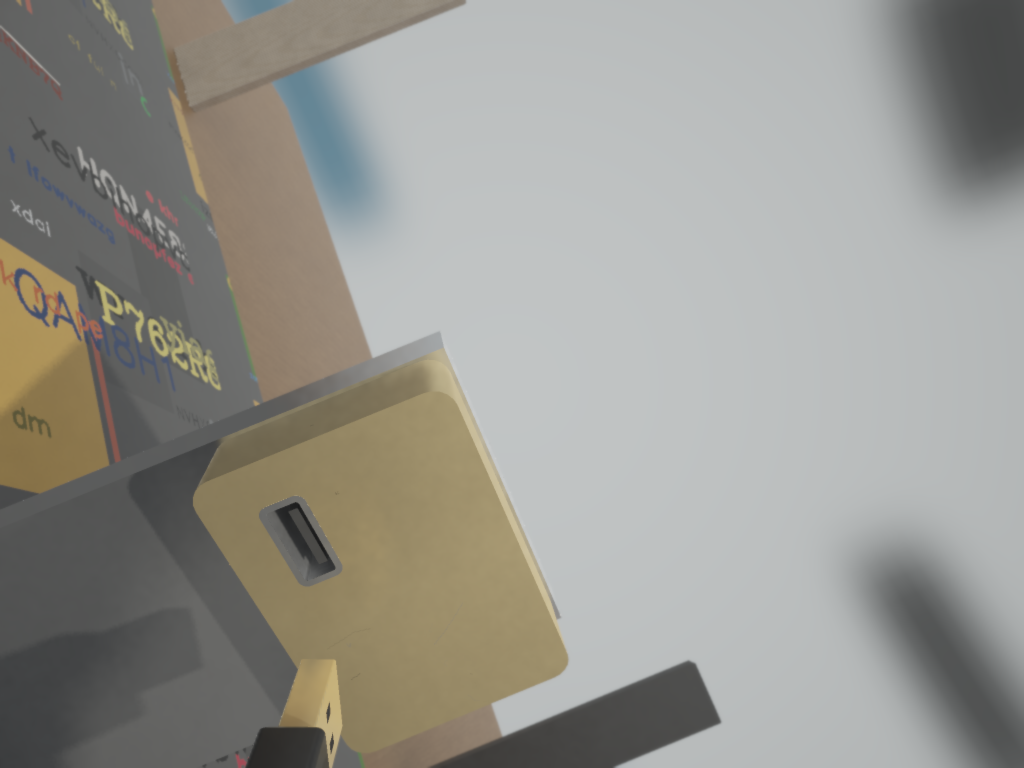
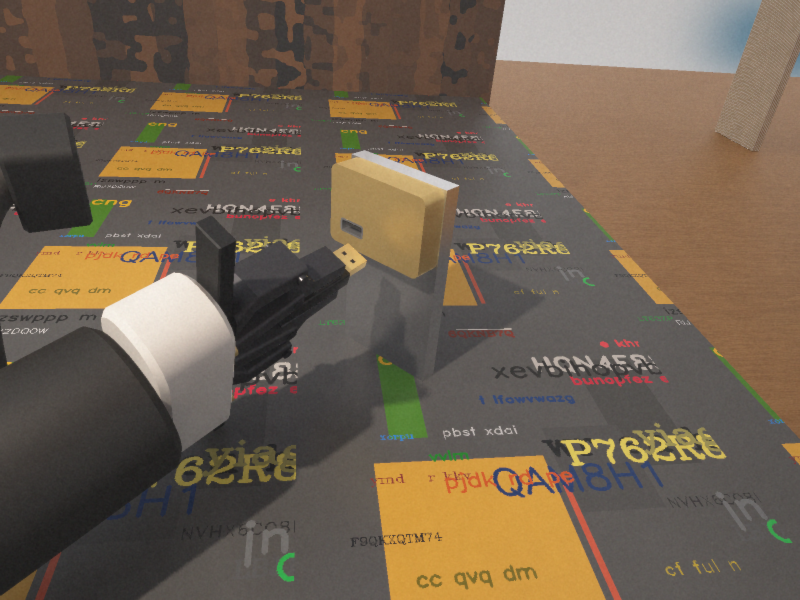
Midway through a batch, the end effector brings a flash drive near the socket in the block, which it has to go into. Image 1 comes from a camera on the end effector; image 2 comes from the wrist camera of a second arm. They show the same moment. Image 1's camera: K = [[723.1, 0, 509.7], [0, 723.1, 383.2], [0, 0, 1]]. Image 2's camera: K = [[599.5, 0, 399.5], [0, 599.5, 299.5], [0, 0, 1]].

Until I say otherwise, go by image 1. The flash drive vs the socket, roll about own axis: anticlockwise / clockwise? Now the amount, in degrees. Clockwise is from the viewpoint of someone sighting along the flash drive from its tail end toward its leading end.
clockwise, 21.2°
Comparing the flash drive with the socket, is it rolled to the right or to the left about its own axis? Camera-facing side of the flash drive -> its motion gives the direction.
right
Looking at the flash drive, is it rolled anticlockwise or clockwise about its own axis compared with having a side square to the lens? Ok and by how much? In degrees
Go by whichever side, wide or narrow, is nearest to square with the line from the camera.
anticlockwise, 17.0°
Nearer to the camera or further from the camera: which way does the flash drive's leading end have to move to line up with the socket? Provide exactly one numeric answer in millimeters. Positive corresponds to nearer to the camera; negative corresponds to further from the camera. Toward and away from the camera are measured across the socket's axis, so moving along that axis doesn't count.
15
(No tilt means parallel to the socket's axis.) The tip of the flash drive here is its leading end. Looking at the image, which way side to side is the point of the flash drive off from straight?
Right
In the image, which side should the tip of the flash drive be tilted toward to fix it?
Left
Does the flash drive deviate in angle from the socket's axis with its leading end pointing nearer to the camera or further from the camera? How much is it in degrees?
nearer, 3.9°
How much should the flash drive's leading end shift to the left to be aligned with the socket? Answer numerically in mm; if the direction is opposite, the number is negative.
6
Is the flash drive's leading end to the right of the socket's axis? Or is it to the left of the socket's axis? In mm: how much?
right, 6 mm
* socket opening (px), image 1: (301, 542)
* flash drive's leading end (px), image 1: (322, 692)
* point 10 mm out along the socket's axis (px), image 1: (292, 585)
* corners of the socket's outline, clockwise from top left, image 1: (265, 514), (297, 500), (336, 568), (305, 581)
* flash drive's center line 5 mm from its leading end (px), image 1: (313, 723)
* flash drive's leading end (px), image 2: (356, 254)
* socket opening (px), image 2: (351, 228)
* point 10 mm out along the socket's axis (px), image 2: (336, 234)
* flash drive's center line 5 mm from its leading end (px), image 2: (348, 259)
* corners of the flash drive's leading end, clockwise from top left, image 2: (348, 242), (367, 260), (365, 266), (346, 249)
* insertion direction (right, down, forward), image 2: [0.65, -0.37, 0.67]
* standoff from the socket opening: 12 mm
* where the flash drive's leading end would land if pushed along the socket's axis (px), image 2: (376, 246)
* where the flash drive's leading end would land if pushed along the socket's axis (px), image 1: (330, 630)
